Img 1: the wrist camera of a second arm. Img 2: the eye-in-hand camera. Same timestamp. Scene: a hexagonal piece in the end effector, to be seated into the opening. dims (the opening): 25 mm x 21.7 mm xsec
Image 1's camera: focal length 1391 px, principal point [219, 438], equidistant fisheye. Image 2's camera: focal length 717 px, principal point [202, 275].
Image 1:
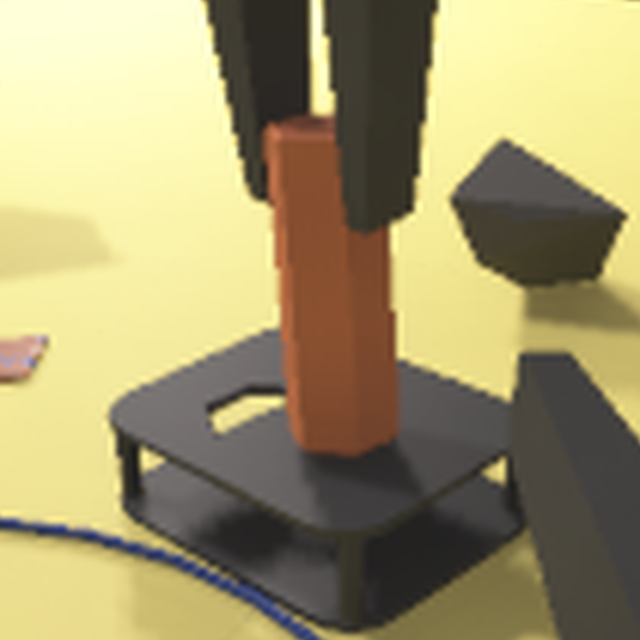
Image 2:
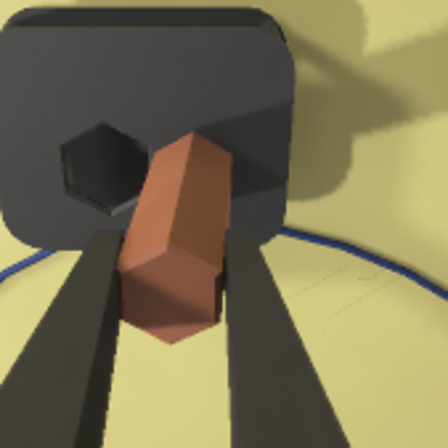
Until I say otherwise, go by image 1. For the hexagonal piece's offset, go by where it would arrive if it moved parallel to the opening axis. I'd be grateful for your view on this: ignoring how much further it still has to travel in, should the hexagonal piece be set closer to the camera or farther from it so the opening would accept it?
farther
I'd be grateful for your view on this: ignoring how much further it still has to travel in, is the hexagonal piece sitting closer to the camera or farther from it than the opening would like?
closer
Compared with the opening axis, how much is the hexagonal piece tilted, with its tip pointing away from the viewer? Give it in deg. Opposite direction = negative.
-5
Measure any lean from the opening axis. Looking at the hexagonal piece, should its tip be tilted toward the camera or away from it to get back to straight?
away
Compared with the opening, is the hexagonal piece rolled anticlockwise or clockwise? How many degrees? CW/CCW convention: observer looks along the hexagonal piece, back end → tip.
0 degrees
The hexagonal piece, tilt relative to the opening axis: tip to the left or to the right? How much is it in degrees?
0 degrees
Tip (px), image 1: [344, 436]
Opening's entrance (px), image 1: [265, 411]
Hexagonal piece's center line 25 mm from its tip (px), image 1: [336, 316]
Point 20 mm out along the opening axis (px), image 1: [257, 323]
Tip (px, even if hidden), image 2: [194, 172]
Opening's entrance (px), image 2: [107, 170]
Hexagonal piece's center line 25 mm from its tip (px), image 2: [185, 213]
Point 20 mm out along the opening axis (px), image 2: [98, 205]
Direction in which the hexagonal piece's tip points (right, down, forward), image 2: [0.07, -0.50, 0.87]
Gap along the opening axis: 2 mm
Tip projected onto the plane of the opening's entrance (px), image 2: [194, 168]
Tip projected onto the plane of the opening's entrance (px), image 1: [345, 445]
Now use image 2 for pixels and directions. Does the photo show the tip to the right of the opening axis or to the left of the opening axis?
Right
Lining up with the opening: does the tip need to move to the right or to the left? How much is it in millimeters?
22 mm left
